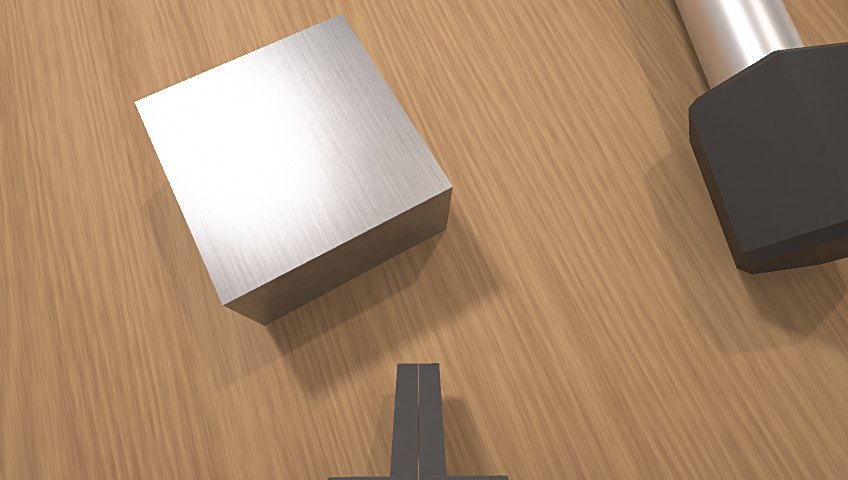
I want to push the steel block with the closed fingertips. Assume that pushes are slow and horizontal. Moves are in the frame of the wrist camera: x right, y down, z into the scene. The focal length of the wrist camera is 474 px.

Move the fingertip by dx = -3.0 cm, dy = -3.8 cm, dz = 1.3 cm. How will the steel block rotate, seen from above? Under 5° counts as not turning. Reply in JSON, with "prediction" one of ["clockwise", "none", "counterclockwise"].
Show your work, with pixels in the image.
The push goes from (418, 384) to (315, 238).
In the image, it goes mostly up.
The center of mass is at (303, 170). Projected to the push's height, it's at (309, 182).
The push's line passes left of the center of mass.
Pushing up, left of the center of mass, turns it clockwise.
Answer: {"prediction": "clockwise"}
